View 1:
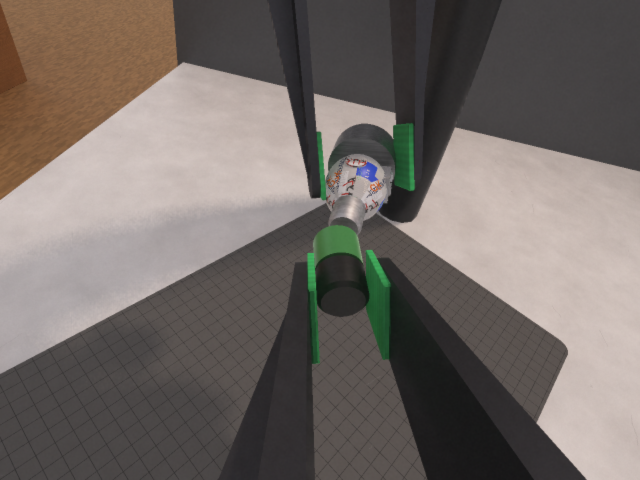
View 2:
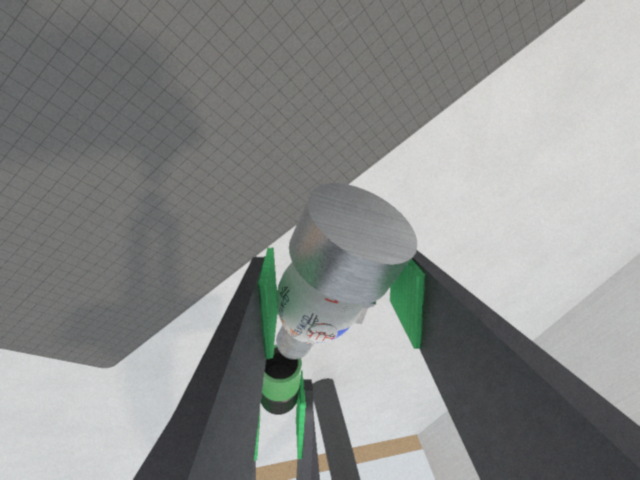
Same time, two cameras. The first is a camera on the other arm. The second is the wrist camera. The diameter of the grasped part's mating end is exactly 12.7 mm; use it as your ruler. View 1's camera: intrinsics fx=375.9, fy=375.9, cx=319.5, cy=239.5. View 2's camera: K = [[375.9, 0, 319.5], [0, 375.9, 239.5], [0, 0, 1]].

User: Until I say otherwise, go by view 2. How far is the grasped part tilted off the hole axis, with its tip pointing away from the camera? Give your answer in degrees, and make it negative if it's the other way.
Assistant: -1

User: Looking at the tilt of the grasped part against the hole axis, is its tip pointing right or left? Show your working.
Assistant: Tip at (291, 345)
50 mm back along its center line: (348, 246)
If it were straight, that would be at (299, 240)
The difference has a component of 49.6 px right
At about 3.67 px/mm, that's 49.6 / 3.67 = 13.5 mm
Its tail end leans asin(13.5 / 50) = 16° that way, so its tip points left
Answer: left

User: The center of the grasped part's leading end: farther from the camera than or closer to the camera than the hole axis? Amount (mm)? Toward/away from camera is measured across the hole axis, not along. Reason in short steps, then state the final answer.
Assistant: View 2: tip at (291, 345), hole at (280, 362)
View 1: tip at (343, 228), hole at (335, 243)
Let g be the gap along the axis, d the offset away from view 2's camera, and s the offset to the right in view 2
s ≈ 3.7 mm
In view 2 it looks 5.9 mm out along the axis: 0.51 g + 0.86 d - 0.02 s = 5.9
In view 1 it looks 5.0 mm out along the axis: 0.65 g - 0.76 d - 0.04 s = 5.0
Solving: g = 9.5 mm, d = 1.3 mm
Answer: farther, 1.3 mm
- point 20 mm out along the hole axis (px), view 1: (331, 210)
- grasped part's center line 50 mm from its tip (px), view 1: (362, 164)
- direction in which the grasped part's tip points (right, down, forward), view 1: [-0.22, 0.63, -0.74]
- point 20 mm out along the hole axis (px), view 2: (281, 330)
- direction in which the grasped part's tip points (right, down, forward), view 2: [-0.36, 0.71, 0.61]
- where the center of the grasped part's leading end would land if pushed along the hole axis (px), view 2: (290, 359)
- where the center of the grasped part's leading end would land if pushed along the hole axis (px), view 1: (346, 245)
